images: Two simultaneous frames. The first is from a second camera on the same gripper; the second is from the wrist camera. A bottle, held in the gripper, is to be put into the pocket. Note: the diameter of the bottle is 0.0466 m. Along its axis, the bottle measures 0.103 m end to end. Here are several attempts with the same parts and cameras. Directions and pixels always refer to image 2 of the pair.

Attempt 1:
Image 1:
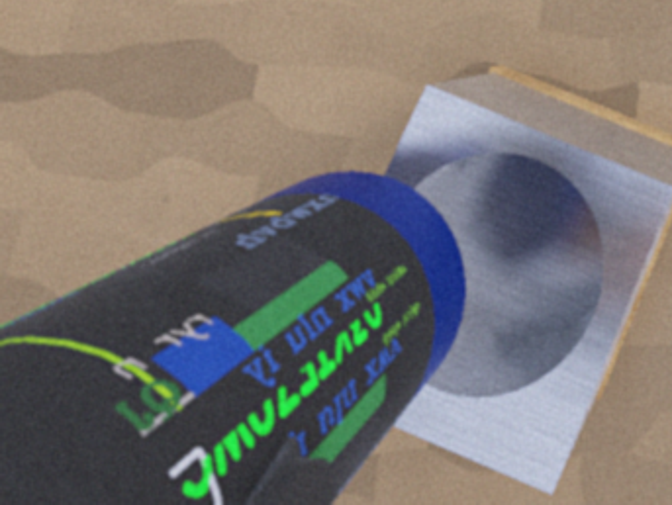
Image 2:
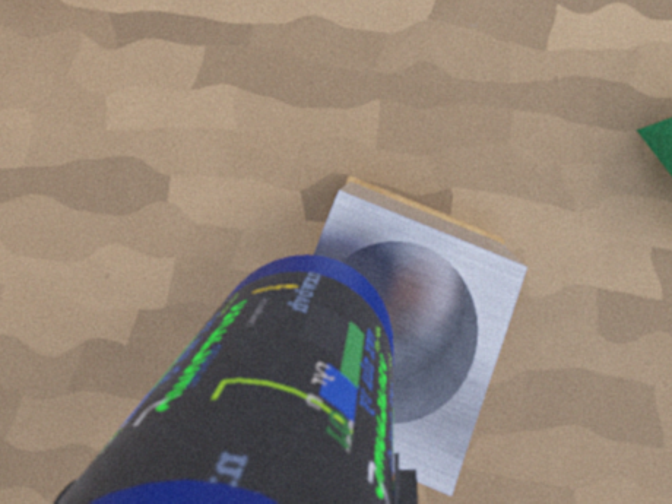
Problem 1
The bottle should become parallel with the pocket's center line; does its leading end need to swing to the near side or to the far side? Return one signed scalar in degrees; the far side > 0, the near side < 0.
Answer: 6
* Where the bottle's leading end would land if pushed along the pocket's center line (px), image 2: [310, 330]

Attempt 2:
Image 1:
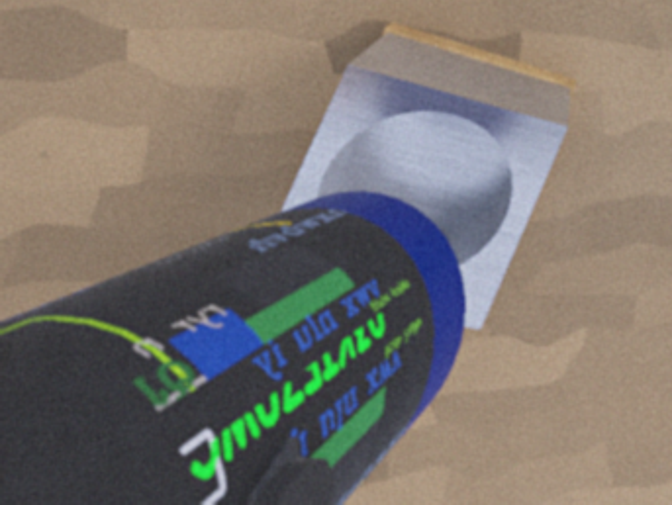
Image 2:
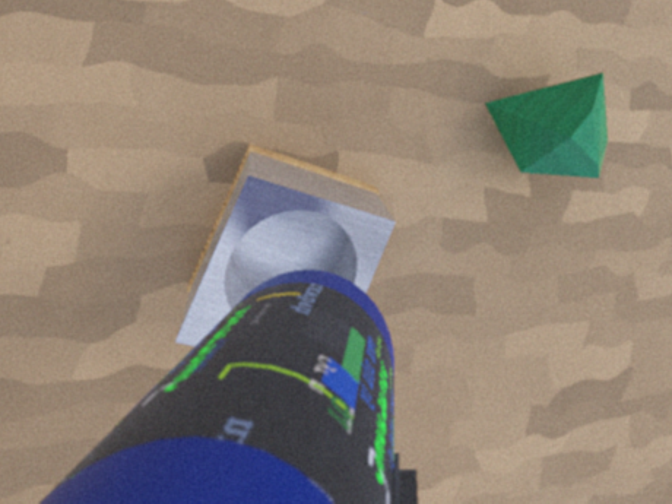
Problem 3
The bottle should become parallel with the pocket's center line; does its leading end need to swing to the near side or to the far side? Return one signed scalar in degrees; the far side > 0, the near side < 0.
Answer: -16
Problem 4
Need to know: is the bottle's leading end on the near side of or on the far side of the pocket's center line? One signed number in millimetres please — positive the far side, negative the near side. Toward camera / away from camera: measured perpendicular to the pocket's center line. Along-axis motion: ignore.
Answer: -3.2
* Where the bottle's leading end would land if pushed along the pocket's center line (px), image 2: [293, 265]

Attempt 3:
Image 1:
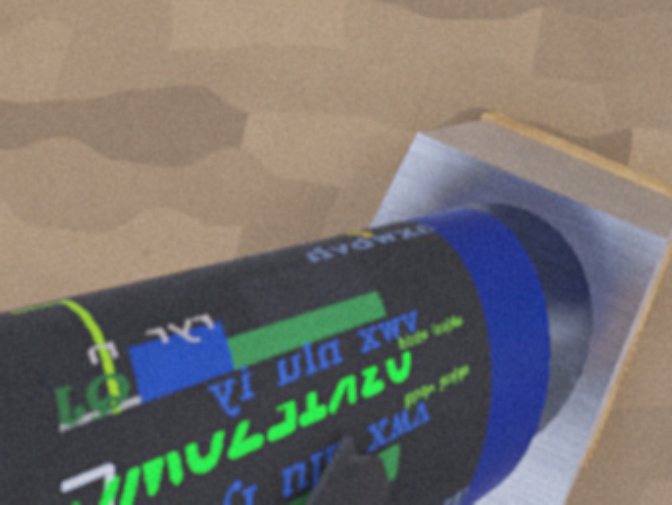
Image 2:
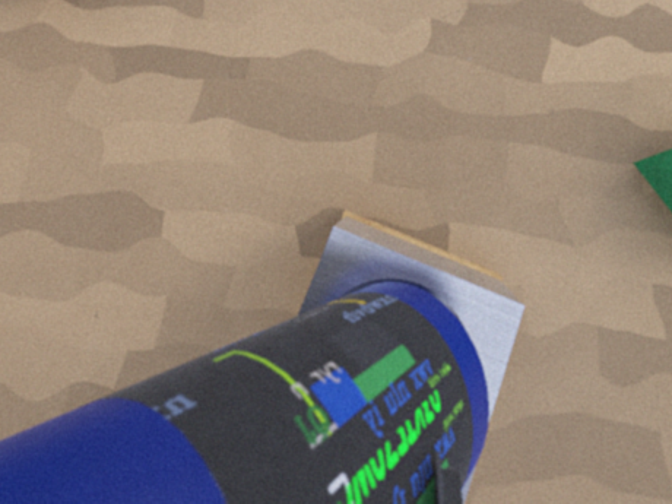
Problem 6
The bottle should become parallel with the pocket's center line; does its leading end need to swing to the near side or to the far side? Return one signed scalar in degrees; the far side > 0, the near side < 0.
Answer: 0
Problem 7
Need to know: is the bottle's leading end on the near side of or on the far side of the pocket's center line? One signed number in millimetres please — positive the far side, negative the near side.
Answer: -2.3
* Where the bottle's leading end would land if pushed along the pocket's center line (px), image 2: [400, 362]
